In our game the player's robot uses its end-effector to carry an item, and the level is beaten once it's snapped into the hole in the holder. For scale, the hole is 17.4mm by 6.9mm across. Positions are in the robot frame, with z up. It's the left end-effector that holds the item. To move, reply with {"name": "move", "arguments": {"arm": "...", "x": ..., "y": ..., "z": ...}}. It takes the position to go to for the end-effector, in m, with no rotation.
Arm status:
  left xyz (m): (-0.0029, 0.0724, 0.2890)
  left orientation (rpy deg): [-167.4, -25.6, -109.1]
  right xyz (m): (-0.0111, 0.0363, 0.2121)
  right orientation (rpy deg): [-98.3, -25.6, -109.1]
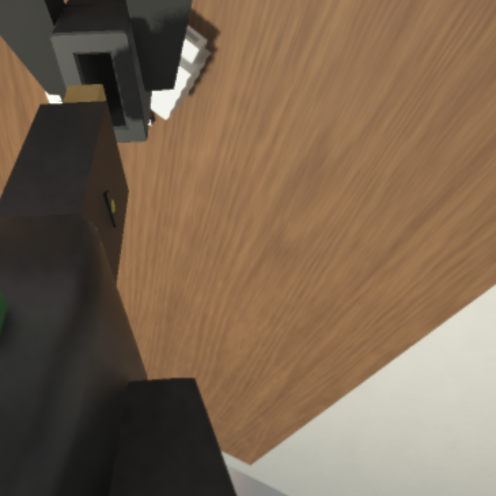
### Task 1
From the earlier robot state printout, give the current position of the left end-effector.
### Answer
(-0.0029, 0.0724, 0.2890)
